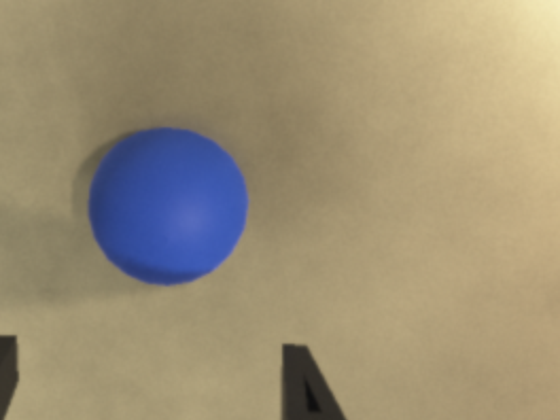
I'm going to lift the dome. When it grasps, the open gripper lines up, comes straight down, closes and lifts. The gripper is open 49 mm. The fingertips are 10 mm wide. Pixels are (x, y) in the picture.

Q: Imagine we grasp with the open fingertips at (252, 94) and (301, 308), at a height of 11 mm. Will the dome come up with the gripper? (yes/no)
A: no
